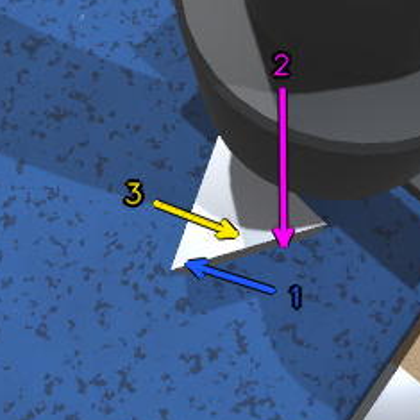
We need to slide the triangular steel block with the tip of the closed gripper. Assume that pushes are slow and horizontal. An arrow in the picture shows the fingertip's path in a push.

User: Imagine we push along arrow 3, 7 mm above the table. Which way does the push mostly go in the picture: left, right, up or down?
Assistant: right

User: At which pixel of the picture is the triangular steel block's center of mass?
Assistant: (242, 210)

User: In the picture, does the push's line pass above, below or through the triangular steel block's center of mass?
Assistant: Below it

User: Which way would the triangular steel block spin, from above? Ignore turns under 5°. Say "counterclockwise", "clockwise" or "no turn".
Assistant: counterclockwise
